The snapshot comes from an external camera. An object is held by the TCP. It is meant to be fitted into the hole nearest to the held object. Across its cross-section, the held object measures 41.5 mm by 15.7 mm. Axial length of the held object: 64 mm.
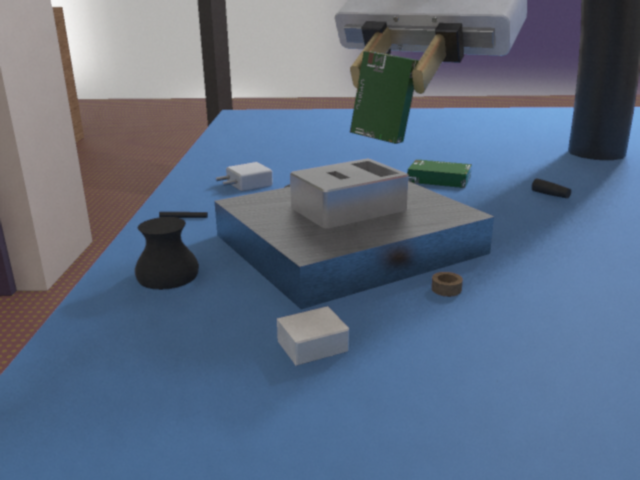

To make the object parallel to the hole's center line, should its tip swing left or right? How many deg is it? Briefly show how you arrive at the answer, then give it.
Tip at (376, 137)
50 mm back along its center line: (388, 74)
If it were straight, that would be at (378, 73)
The difference has a component of 10.2 px right
At about 1.29 px/mm, that's 10.2 / 1.29 = 7.9 mm
Its upper end leans asin(7.9 / 50) = 9° that way, so its tip points left
Answer: right, 9°
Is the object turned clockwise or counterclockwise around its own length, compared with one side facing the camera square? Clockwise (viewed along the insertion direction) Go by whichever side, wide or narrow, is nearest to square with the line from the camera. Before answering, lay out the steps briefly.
Across its tip, its midline runs from (353, 131) to (399, 143)
Square to the camera, that would run from (351, 133) to (401, 142)
So it's rolled about 23° clockwise
Answer: clockwise
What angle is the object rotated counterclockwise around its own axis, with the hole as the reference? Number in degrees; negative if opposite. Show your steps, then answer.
Across its tip, its midline runs from (353, 131) to (399, 143)
Matched to the hole, that would run from (362, 131) to (391, 143)
So it's rolled about 30° counterclockwise
Answer: 30
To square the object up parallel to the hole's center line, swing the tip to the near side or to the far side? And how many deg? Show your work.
If it were straight, the object would be seen about 77° from end-on
It's seen about 80° from end-on
Its upper end leans 80 - 77 = 3° to the far side, so its tip points to the near side
Answer: far side, 3°
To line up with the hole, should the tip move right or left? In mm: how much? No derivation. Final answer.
left, 0.9 mm
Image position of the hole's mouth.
(374, 168)
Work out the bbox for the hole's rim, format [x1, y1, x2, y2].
[350, 160, 400, 177]
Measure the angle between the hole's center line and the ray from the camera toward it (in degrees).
74°
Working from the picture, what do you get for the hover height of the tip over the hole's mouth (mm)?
26.4 mm
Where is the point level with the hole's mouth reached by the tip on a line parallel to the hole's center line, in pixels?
(375, 169)
